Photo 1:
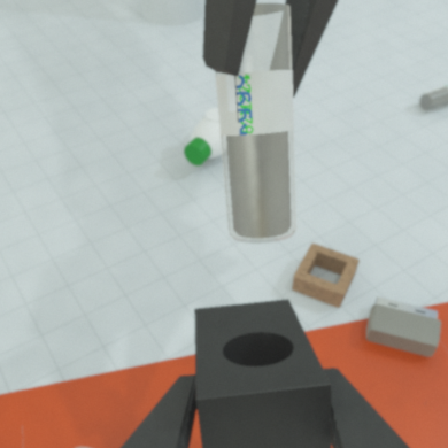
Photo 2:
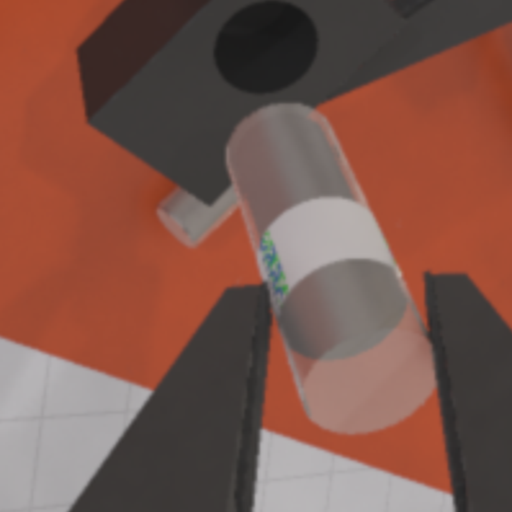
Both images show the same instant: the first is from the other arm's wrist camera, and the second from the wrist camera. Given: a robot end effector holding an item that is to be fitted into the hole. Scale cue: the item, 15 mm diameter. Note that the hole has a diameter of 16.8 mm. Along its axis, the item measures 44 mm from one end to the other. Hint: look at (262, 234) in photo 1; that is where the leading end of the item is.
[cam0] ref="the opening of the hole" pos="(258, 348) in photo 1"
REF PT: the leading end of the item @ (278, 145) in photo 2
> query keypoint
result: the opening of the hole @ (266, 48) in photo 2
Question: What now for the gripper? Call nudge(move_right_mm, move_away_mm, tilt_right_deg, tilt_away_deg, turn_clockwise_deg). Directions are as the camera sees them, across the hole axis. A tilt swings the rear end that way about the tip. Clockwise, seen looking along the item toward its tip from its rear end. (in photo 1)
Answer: nudge(-2.6, -3.1, 0, 0, 0)
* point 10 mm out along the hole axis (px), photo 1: (255, 309)
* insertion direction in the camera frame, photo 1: [0.07, 0.93, 0.37]
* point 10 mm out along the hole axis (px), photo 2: (280, 81)
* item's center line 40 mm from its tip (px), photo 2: (362, 357)
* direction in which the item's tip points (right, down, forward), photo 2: [-0.24, -0.52, 0.82]
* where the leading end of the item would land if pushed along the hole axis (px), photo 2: (241, 49)
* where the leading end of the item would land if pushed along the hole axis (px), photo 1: (268, 341)
